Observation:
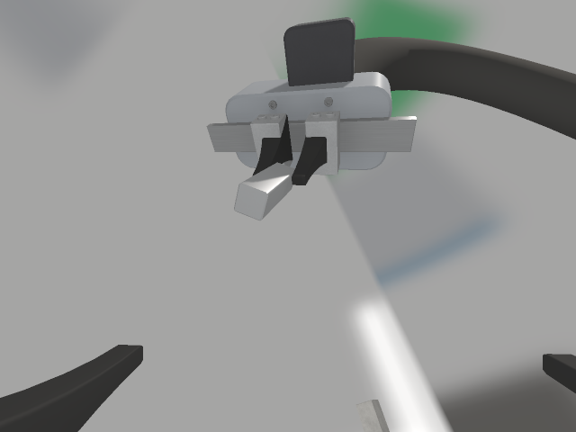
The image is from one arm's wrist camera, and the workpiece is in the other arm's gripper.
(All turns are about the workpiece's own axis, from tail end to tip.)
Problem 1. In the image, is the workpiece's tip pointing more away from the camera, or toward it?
Toward

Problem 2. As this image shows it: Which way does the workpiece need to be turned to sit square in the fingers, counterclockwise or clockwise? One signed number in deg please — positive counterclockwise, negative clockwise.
19

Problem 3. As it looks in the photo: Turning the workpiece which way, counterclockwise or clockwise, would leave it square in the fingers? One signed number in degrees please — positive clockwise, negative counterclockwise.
-19

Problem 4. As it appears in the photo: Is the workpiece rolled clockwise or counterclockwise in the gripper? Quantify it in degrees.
Clockwise, 19°
